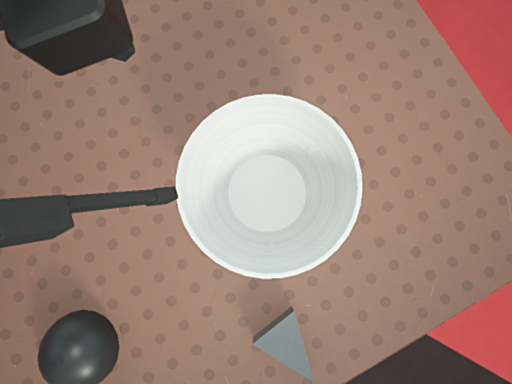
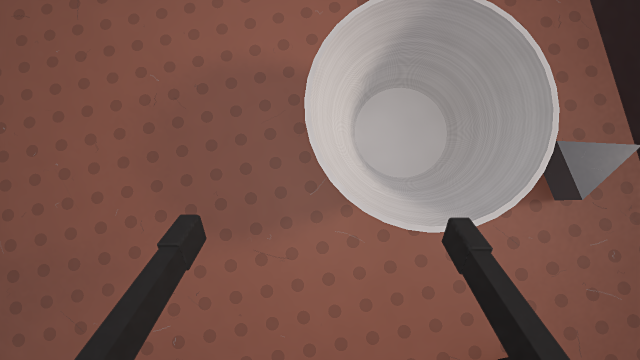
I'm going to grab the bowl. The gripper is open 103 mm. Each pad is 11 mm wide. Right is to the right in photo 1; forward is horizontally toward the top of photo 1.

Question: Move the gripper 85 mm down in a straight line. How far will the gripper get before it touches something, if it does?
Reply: About 36 mm
